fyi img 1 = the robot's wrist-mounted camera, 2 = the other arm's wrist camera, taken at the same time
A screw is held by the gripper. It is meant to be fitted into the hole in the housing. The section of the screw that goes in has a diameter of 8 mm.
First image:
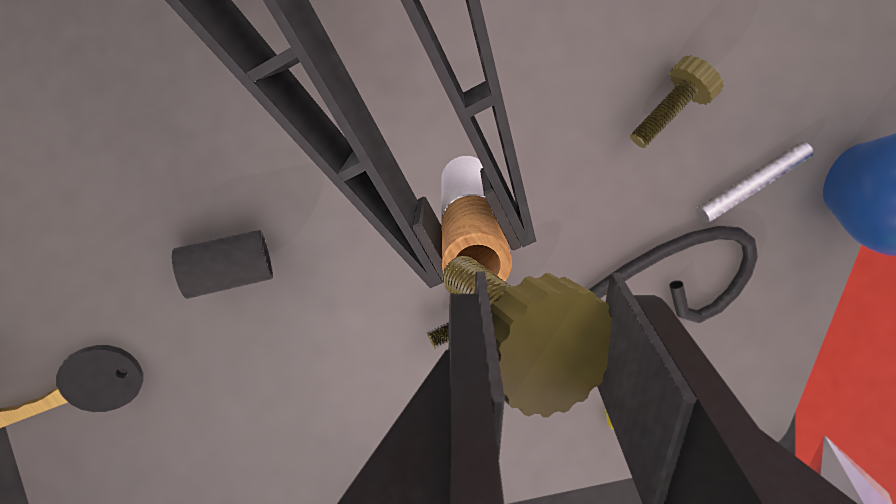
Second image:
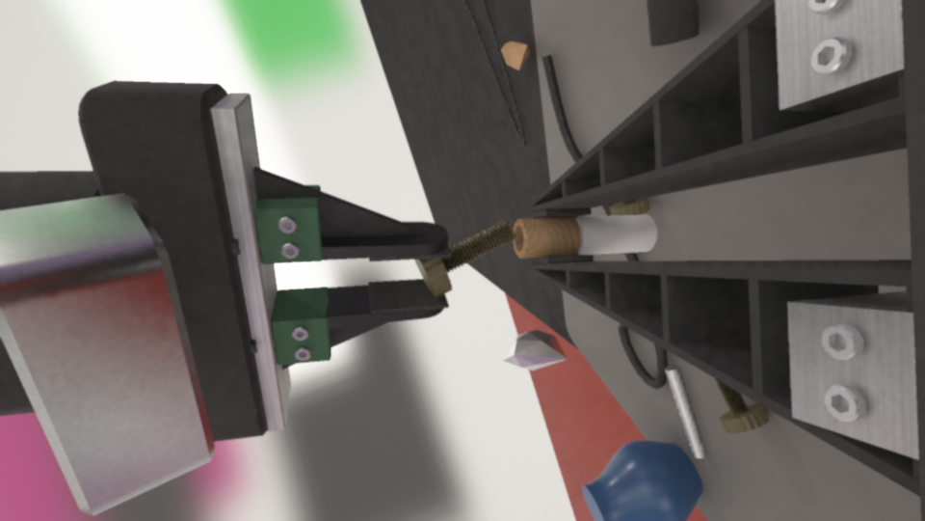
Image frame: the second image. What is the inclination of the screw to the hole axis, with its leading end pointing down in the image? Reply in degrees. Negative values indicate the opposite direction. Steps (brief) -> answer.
Leading end at (510, 230)
30 mm back along its center line: (433, 267)
If it were straight, that would be at (425, 233)
The difference has a component of 34.9 px down in the image
At about 2.97 px/mm, that's 34.9 / 2.97 = 11.8 mm
Its rear end leans asin(11.8 / 30) = 23° that way, so its leading end points up in the image
Answer: -23

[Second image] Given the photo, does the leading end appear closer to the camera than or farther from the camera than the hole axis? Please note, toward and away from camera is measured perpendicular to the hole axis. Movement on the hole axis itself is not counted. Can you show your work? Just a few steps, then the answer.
The second image: leading end at (510, 230), hole at (518, 238)
The first image: leading end at (460, 274), hole at (477, 265)
Let g be the gap along the axis, d the offset away from the second image's camera, and s the offset downward in the second image
s ≈ -3.1 mm
In the second image it looks 2.9 mm out along the axis: 0.94 g + 0.33 d = 2.9
In the first image it looks 1.3 mm out along the axis: 0.49 g + 0.84 d - 0.25 s = 1.3
Solving: g = 3.6 mm, d = -1.5 mm
Answer: closer

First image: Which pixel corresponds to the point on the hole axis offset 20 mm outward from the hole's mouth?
(484, 324)

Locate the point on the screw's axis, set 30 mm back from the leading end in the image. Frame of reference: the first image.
(543, 342)

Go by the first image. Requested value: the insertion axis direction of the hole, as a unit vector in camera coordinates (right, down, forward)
[0.00, -0.46, 0.89]

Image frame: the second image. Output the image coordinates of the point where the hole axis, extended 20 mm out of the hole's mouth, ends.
(464, 240)

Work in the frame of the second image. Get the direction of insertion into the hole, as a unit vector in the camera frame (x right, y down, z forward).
[0.97, -0.05, 0.22]

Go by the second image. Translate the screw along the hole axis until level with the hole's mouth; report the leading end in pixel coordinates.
(520, 229)

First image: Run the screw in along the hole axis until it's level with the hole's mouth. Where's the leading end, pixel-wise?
(459, 265)
